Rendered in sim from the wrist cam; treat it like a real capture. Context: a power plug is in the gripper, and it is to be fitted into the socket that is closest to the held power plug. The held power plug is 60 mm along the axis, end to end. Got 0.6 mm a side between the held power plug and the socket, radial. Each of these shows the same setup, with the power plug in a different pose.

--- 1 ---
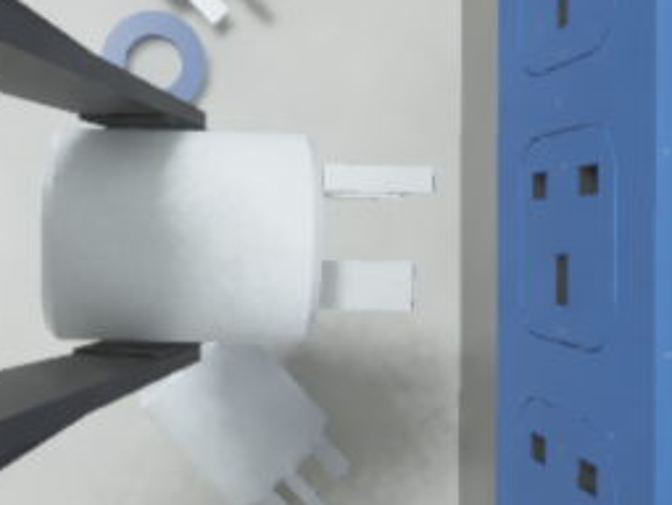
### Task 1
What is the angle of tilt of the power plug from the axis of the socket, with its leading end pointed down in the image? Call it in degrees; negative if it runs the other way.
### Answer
1

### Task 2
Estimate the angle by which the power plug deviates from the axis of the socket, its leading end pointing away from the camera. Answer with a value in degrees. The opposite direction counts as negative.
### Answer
0

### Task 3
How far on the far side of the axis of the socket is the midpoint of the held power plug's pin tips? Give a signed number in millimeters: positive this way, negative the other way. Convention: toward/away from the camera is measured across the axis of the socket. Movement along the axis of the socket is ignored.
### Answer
-5.7

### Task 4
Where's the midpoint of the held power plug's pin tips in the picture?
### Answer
(412, 241)

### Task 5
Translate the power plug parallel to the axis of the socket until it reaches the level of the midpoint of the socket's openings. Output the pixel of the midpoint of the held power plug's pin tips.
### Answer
(574, 242)

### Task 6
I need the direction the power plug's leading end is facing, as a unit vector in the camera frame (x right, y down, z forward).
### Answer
[1.00, 0.02, 0.06]

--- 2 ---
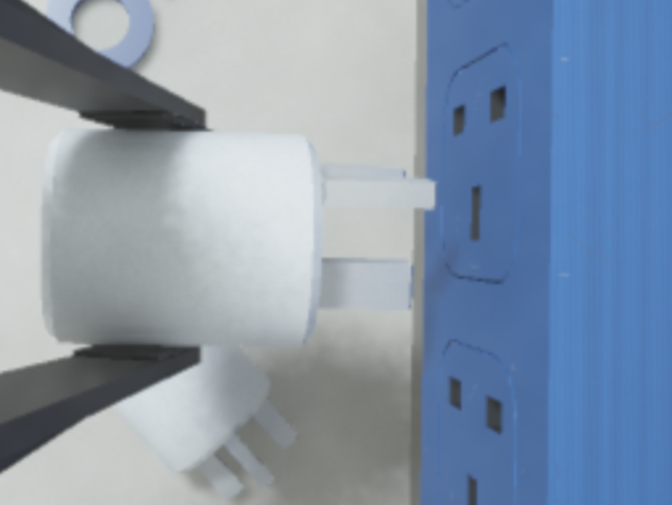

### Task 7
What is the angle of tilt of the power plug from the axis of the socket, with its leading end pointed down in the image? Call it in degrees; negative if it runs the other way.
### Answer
0

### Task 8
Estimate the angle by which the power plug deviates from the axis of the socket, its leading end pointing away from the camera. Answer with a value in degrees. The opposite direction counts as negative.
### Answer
0

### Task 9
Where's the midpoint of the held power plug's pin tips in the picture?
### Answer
(412, 241)

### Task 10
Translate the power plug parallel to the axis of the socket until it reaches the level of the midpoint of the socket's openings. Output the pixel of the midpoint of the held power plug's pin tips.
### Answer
(474, 242)

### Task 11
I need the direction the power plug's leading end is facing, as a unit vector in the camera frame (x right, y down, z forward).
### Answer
[1.00, 0.02, 0.06]
